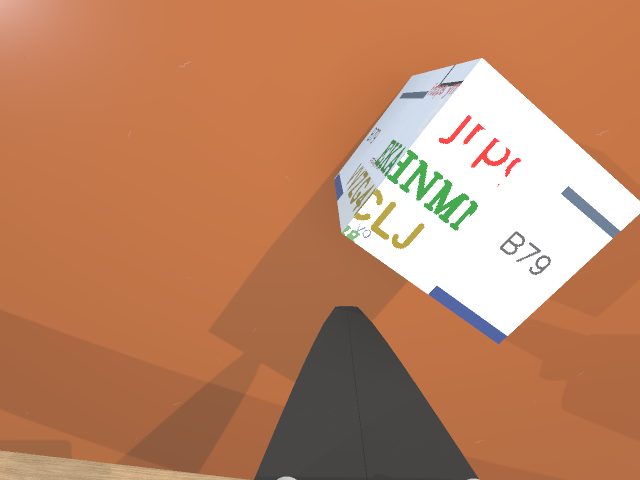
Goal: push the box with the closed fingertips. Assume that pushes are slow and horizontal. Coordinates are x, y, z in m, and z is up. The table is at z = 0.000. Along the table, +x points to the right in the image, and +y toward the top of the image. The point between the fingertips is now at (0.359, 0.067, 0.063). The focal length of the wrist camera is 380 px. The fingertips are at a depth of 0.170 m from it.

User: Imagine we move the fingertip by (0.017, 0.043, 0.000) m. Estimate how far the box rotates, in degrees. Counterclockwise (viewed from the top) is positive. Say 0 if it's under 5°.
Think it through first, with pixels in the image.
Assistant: The push goes from (346, 310) to (390, 218).
In the image, it goes mostly up.
The center of mass is at (448, 189). Projected to the push's height, it's at (462, 199).
The push's line passes left of the center of mass.
Pushing up, left of the center of mass, turns it clockwise.
Answer: -11

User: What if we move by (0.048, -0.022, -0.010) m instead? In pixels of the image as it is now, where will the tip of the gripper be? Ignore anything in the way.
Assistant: (441, 338)

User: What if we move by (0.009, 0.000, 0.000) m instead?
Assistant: (366, 310)
